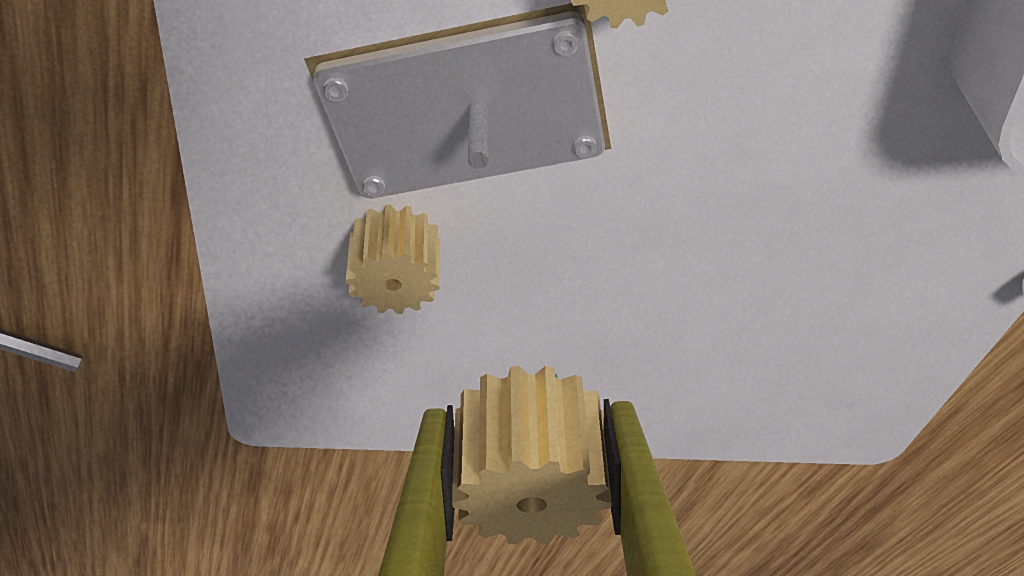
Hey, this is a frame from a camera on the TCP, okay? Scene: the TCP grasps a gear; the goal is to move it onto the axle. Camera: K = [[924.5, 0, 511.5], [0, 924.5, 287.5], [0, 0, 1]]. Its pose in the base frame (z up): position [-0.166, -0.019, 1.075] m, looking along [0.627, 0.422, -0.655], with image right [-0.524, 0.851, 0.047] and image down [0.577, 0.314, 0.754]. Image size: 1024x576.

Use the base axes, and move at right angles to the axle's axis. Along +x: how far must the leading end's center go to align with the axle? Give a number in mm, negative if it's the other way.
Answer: 2

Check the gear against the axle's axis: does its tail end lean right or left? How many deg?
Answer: Left, 1 degree

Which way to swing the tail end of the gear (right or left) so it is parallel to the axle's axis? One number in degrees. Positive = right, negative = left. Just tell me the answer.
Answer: 1

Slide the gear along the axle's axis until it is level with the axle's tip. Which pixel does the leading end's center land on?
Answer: (516, 171)

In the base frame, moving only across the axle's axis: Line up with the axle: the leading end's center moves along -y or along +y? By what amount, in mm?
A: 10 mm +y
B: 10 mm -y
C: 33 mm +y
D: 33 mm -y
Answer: B

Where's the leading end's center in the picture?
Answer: (528, 411)

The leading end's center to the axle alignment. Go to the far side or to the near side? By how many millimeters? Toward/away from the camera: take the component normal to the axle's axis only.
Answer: Near side, 4 mm

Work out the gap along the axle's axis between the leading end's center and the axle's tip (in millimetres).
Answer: 77 mm

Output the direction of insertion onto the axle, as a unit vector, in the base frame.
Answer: [0.07, 0.06, -1.00]

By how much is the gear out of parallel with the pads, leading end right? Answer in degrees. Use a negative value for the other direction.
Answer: 0

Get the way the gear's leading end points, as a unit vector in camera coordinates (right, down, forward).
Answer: [-0.01, -0.72, 0.70]

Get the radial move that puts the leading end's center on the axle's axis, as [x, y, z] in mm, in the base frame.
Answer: [1.9, -10.1, -0.5]

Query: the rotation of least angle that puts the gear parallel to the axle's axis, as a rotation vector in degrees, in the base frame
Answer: [0, -2, 0]

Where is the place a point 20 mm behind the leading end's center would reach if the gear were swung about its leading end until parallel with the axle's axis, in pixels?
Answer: (533, 500)

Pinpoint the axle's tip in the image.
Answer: (478, 160)
